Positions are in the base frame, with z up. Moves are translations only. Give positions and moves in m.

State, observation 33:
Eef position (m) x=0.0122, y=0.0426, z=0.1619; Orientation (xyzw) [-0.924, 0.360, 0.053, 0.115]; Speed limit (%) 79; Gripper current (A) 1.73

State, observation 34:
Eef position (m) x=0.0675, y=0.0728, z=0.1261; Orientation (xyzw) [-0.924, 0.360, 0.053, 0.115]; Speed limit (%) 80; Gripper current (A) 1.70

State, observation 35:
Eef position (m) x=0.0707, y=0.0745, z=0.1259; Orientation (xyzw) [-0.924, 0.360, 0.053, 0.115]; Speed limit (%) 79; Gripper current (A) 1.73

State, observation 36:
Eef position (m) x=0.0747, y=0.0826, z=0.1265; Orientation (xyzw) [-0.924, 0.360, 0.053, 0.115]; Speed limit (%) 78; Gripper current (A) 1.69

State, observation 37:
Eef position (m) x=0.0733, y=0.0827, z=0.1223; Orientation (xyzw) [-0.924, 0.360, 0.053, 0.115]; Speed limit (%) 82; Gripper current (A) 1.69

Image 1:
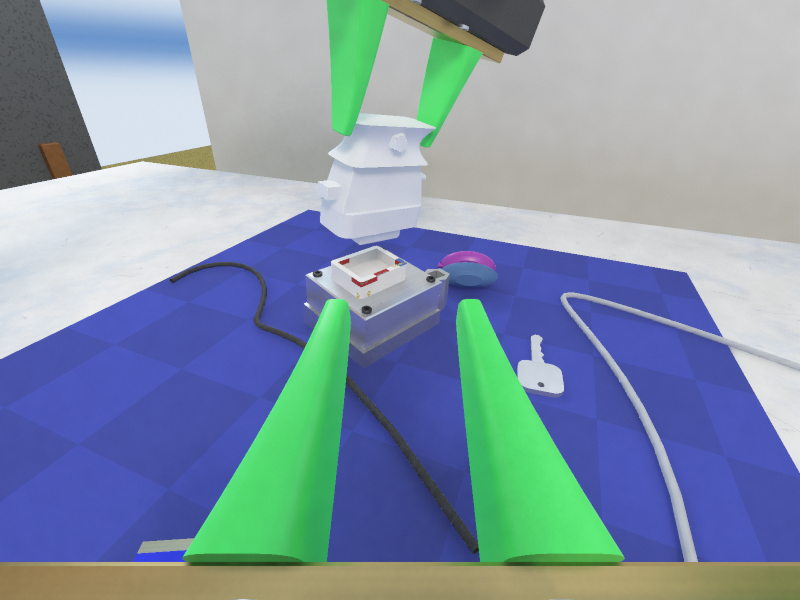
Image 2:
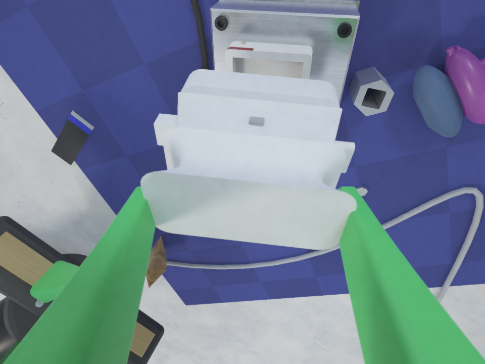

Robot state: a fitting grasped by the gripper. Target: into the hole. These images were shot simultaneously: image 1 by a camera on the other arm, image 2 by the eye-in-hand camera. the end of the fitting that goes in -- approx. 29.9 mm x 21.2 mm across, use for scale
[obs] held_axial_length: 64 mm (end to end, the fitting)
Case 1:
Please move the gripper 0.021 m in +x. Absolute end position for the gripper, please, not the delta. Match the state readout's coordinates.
x=0.0943, y=0.0827, z=0.1223
